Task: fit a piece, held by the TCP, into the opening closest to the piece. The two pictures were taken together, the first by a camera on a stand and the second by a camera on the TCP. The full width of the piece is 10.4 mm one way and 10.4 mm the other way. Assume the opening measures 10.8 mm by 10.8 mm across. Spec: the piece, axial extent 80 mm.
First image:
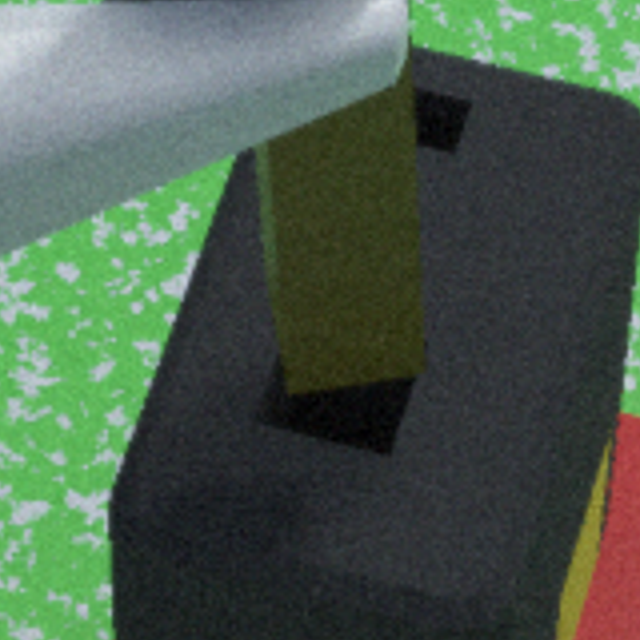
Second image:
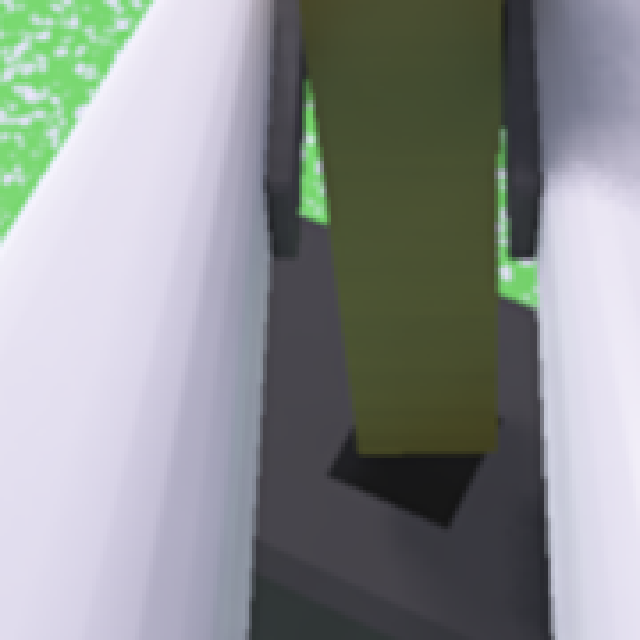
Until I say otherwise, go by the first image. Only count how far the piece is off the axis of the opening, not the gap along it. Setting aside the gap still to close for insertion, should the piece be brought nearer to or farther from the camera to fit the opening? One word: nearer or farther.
farther
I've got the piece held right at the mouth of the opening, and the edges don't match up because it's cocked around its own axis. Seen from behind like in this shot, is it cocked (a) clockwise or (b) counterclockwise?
b
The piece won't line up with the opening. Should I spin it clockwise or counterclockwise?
Spin it 26° clockwise.
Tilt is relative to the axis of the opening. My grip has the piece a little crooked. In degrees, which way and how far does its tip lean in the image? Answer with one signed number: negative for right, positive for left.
-3°
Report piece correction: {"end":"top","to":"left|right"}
{"end":"top","to":"right"}
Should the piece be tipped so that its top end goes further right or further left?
right
